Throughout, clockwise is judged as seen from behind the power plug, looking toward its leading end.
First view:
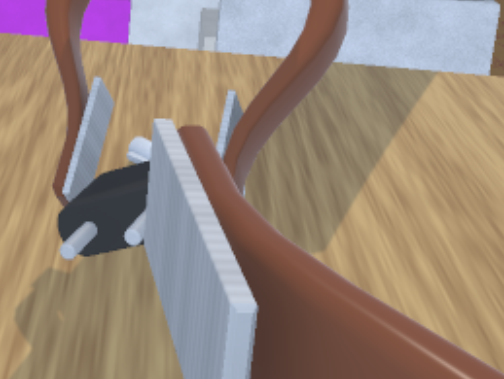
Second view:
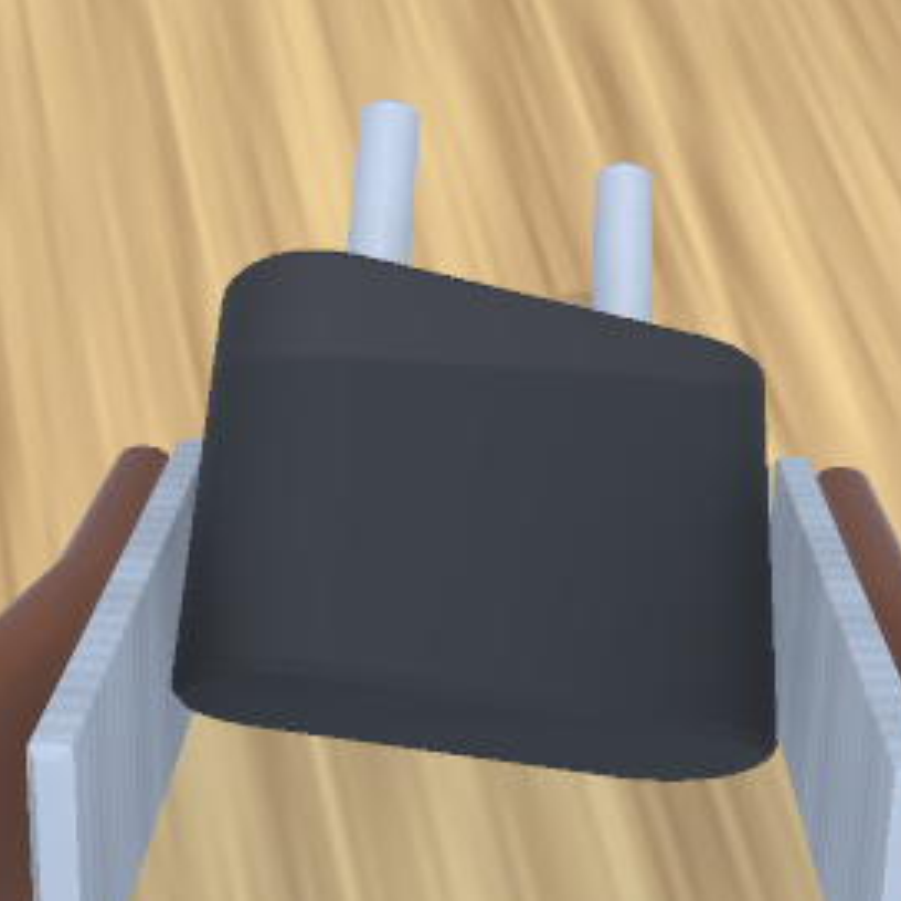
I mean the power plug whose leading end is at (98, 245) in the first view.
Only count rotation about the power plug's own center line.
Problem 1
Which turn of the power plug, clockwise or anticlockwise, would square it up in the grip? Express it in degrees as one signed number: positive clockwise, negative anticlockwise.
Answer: -22
